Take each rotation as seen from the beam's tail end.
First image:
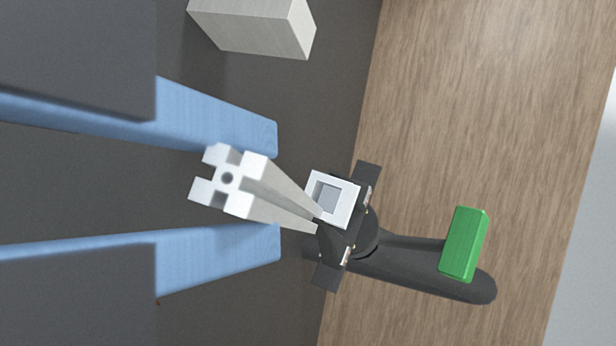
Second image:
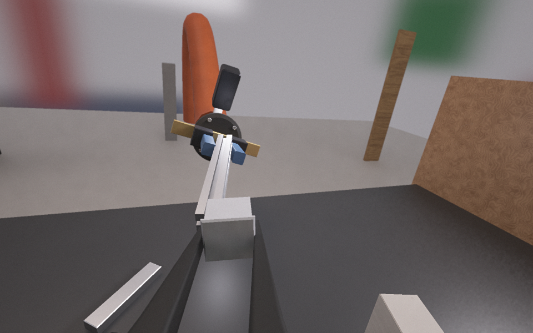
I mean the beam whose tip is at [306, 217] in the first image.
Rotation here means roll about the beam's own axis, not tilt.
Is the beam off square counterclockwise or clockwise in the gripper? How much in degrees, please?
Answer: clockwise, 19.9 deg
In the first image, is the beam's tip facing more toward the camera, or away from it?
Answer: away
